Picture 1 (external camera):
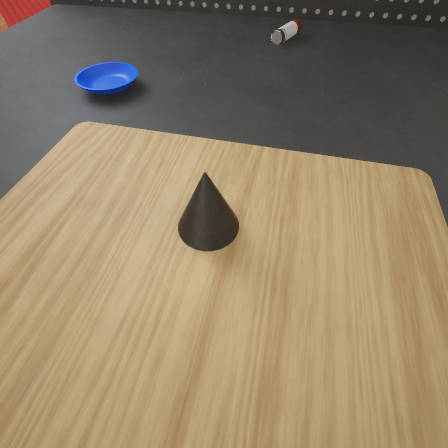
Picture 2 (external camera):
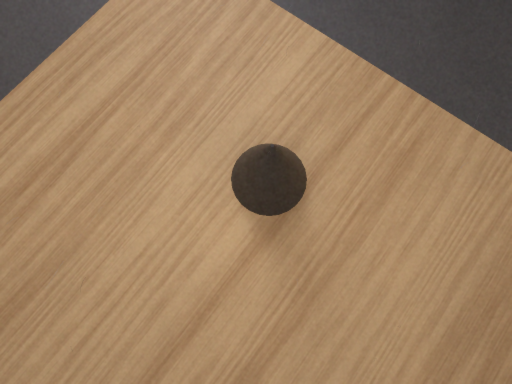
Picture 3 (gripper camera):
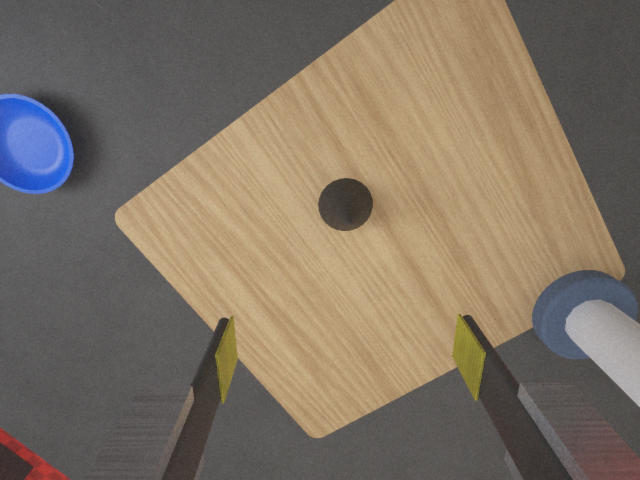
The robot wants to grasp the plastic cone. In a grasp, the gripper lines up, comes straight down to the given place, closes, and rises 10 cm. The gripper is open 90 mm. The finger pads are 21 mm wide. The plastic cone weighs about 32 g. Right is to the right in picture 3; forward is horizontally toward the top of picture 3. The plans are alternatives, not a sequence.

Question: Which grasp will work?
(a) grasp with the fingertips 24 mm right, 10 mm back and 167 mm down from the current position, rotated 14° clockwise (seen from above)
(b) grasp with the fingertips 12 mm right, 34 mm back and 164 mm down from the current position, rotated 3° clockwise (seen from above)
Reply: (a)
